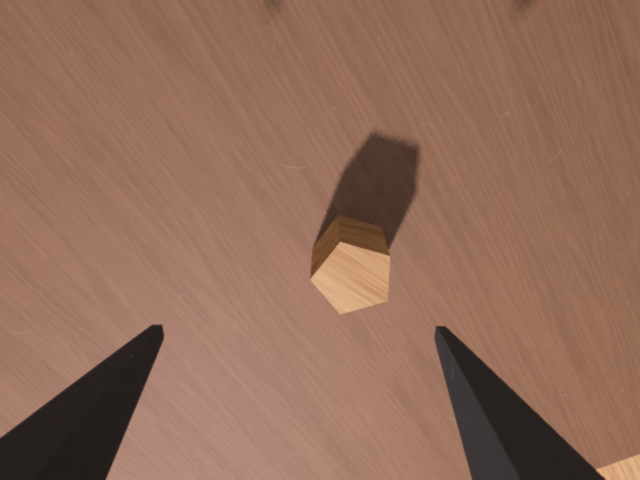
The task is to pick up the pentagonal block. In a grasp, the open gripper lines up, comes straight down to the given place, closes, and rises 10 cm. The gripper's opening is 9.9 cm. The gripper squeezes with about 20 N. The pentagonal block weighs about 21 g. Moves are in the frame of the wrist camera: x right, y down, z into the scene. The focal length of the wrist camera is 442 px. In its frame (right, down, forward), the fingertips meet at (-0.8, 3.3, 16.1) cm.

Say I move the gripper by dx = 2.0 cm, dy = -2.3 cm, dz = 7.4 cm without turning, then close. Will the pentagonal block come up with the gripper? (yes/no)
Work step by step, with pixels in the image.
Open fingertips: (250, 258) and (436, 258)
Their height above the table: 0.6 cm
Way in: clear.
The fingers overlap it by 2.8 cm from their tips.
Width at the pads: 3.6 cm
Once gripped, the pads press on it head-on.
Weight: about 21 g
Center of mass: (351, 262), 0.3 cm horizontally from the middle of where it's gripped
The pads can hold that.
Answer: yes
